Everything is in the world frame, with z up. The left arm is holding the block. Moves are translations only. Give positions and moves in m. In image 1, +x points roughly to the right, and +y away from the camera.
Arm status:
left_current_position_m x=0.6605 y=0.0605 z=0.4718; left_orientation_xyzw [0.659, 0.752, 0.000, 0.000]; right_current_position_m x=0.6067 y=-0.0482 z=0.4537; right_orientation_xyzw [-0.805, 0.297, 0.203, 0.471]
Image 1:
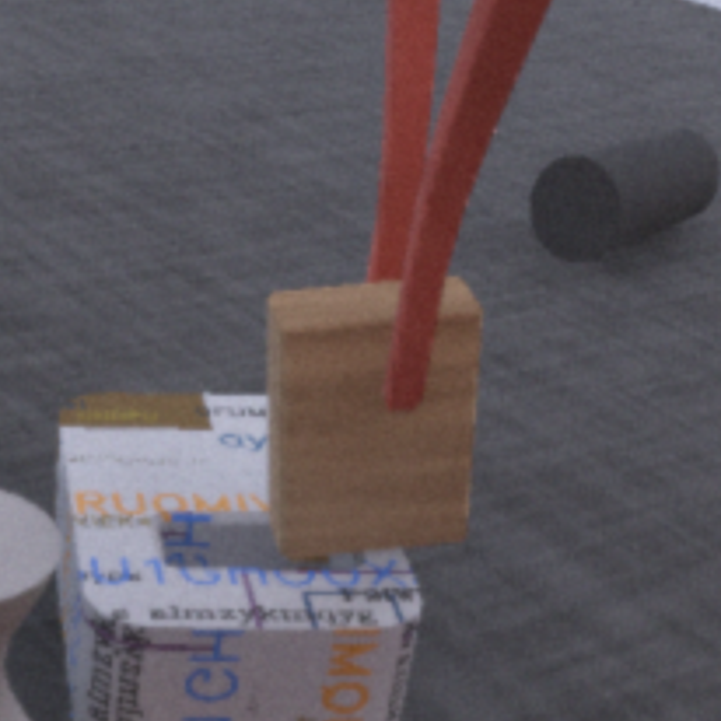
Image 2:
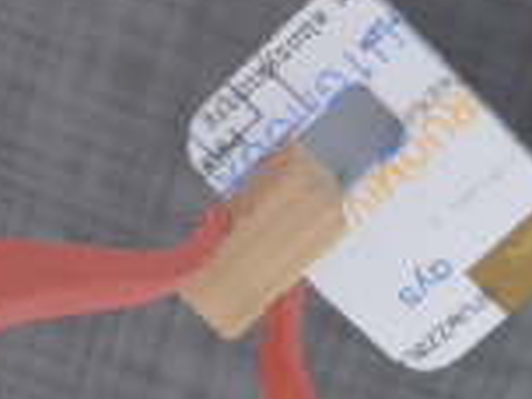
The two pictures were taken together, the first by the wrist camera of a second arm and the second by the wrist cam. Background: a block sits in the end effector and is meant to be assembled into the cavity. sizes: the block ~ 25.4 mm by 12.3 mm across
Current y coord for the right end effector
-0.0482 m
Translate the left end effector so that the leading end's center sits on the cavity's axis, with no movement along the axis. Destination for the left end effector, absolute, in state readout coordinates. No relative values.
x=0.6458 y=0.0602 z=0.4718
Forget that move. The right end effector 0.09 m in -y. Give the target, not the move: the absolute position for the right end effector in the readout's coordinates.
x=0.6067 y=-0.1382 z=0.4537
